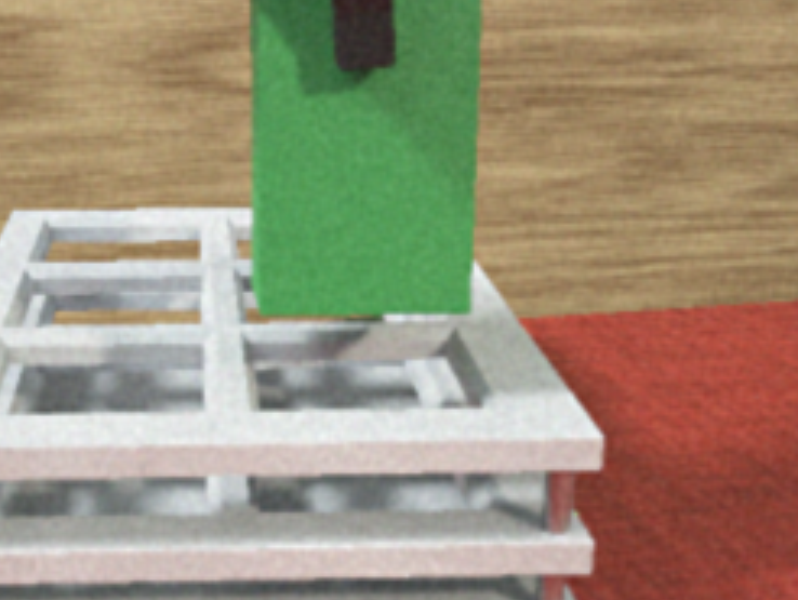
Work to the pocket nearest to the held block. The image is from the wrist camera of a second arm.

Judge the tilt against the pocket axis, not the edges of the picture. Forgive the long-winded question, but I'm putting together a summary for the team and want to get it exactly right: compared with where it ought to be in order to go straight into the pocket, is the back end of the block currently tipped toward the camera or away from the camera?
Away
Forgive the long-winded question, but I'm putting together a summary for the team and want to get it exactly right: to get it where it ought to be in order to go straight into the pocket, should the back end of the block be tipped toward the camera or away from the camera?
Toward
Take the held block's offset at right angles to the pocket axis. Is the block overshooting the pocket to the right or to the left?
left
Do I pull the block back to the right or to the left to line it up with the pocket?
right
